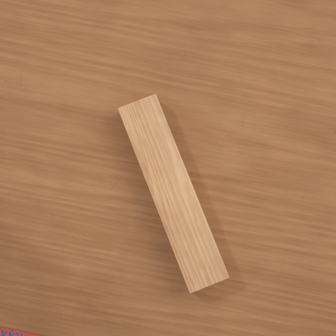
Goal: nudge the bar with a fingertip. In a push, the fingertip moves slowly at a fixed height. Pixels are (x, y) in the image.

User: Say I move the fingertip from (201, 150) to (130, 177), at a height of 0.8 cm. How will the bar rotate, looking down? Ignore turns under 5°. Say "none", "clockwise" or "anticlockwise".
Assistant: anticlockwise
